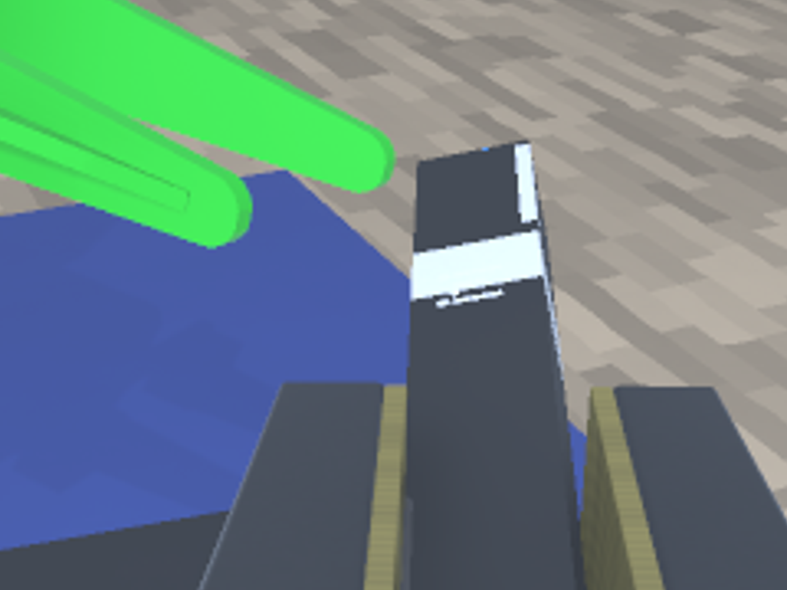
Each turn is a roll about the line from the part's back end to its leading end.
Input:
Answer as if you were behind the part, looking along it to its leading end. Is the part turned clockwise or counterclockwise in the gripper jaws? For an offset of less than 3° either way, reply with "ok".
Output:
counterclockwise
